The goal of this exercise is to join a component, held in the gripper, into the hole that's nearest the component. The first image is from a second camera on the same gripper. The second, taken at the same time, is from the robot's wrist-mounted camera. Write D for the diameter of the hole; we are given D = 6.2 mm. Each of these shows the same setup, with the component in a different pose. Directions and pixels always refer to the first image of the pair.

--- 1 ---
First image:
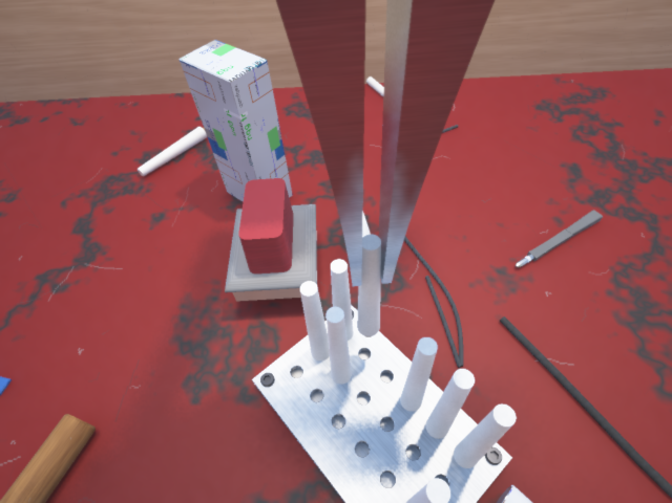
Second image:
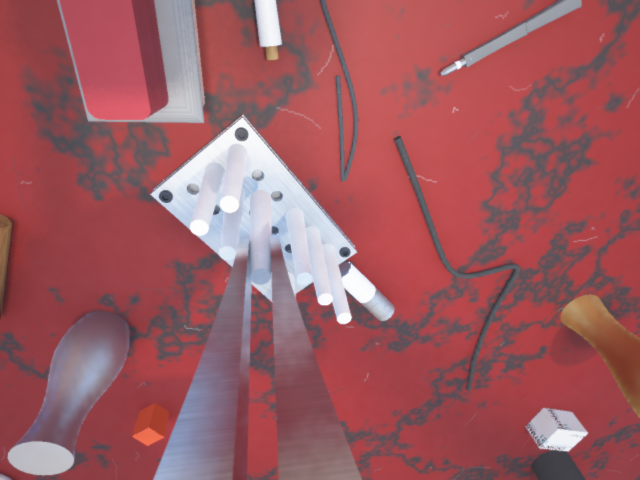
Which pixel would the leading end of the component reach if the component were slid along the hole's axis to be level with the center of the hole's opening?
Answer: (367, 353)

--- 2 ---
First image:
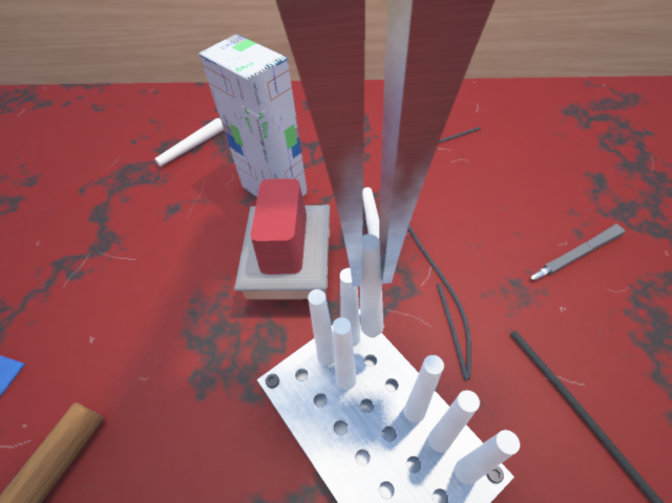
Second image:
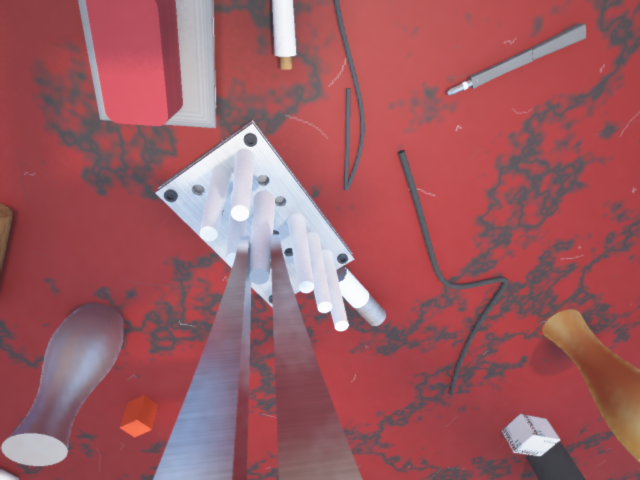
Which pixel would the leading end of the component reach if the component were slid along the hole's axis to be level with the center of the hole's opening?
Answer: (371, 353)

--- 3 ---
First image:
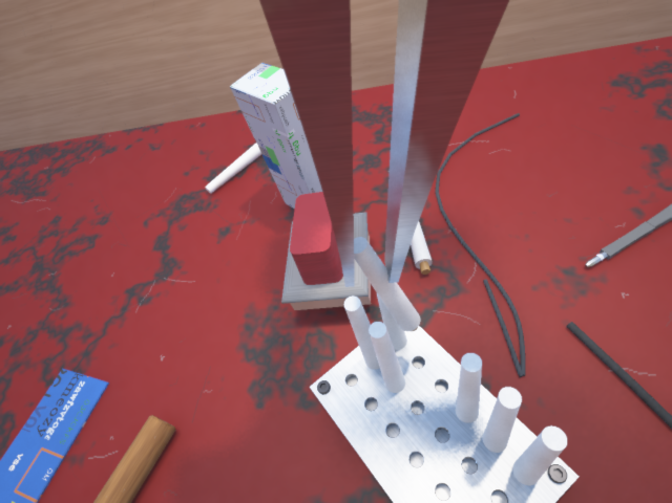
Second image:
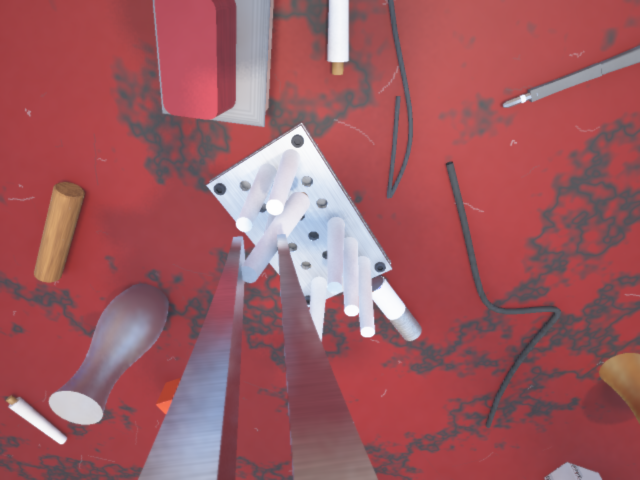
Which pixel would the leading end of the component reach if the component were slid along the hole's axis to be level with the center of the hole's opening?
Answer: (417, 353)
